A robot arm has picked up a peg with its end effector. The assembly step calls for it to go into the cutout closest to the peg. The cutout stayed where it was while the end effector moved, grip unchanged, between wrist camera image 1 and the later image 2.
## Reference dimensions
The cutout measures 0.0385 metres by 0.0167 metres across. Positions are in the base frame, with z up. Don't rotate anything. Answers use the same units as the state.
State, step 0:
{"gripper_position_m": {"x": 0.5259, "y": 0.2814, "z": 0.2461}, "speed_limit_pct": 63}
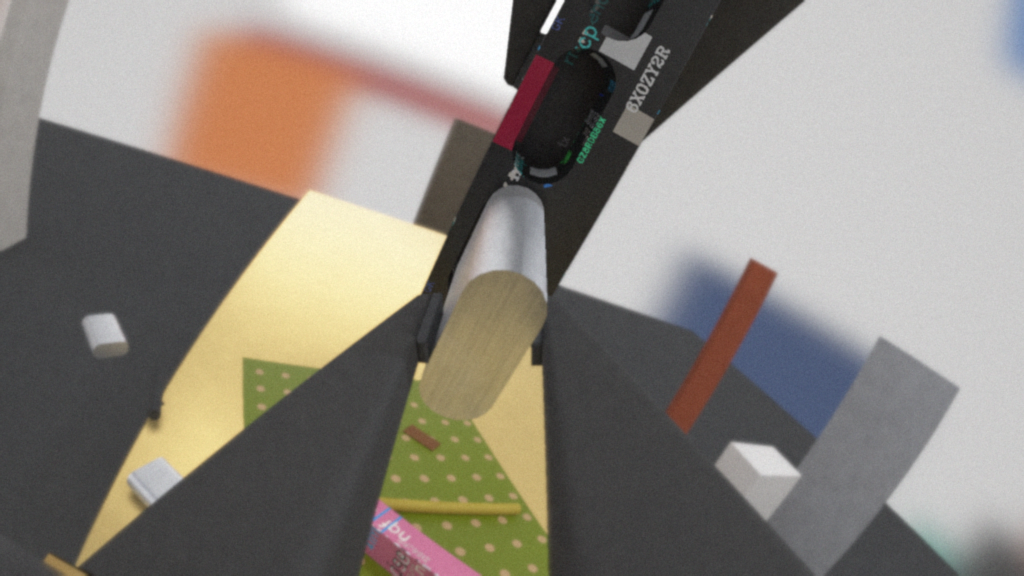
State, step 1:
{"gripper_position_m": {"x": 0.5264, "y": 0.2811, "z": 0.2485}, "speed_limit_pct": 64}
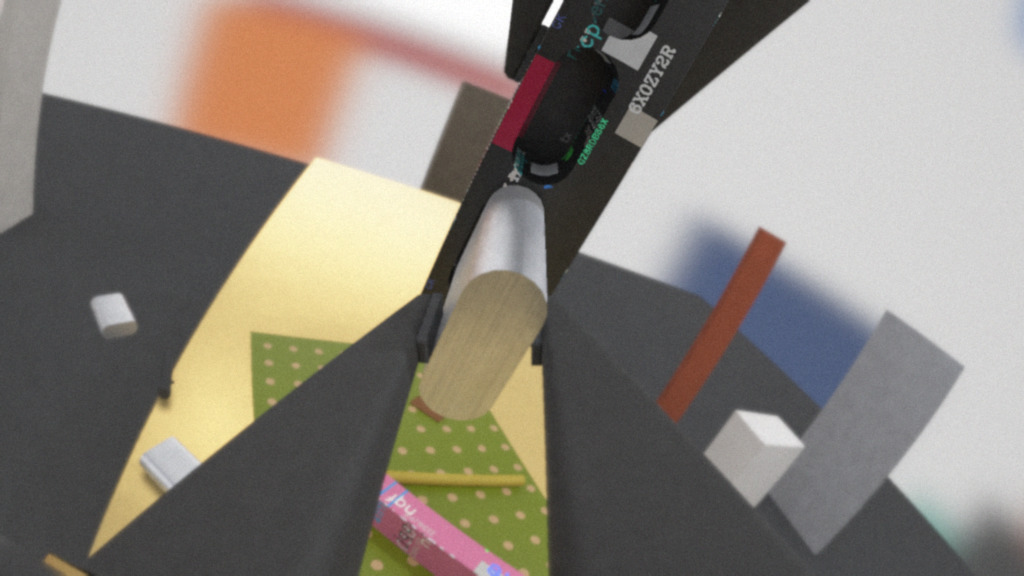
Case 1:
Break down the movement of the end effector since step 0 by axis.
{"x": 0.0005, "y": -0.0003, "z": 0.0024}
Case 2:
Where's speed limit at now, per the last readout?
64%
